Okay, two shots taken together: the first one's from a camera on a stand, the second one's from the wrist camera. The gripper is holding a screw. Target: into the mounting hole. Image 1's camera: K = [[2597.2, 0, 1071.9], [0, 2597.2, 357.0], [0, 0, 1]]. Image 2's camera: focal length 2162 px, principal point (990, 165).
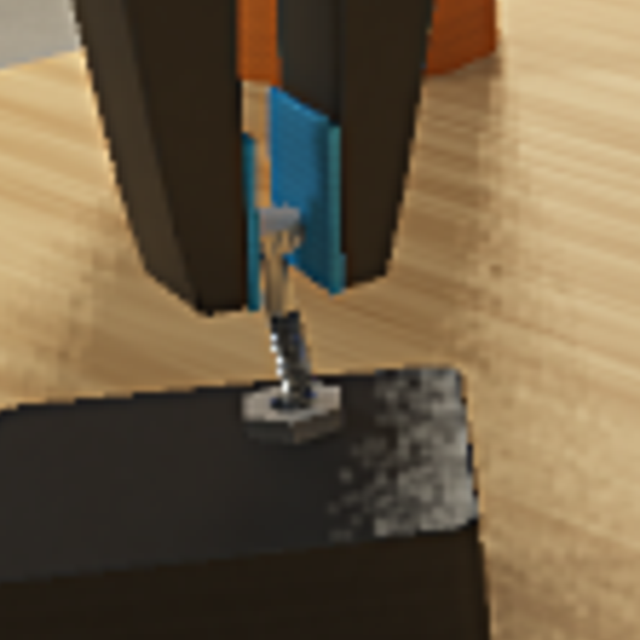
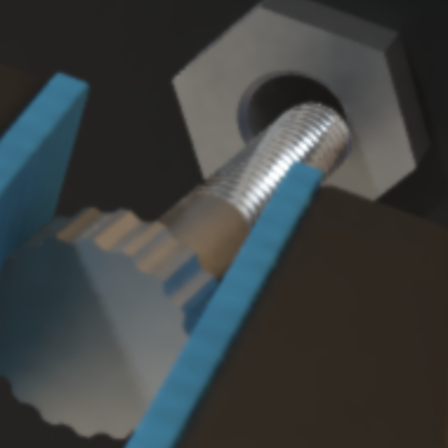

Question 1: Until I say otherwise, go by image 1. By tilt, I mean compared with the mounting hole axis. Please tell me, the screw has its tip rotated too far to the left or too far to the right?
Too far to the right.
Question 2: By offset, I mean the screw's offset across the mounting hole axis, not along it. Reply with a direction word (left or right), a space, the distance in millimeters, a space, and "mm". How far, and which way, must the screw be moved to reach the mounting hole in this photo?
left 1.2 mm
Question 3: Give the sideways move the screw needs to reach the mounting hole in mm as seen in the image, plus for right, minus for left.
-1.2 mm
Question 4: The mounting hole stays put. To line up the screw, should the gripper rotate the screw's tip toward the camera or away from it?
Rotate the tip 3° toward the camera.
